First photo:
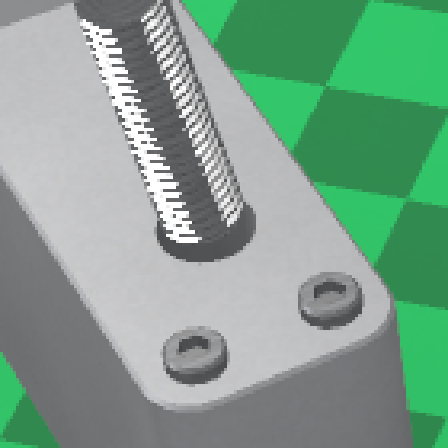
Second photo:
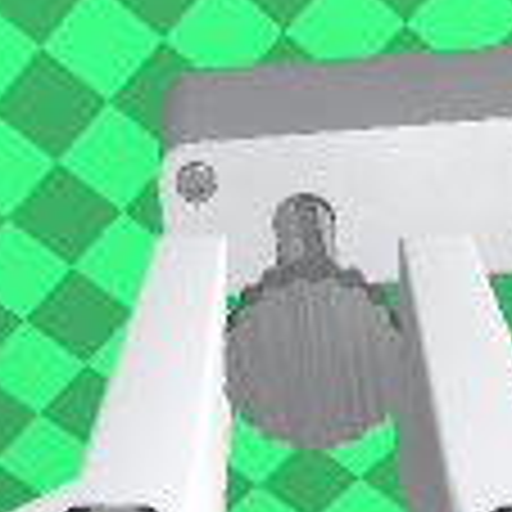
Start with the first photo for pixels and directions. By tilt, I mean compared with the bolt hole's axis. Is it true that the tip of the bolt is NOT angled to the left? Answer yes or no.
yes
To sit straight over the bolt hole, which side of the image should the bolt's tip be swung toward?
Left
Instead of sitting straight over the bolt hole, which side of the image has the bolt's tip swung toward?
Right
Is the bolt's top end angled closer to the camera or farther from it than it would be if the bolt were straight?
It's angled closer to the camera.
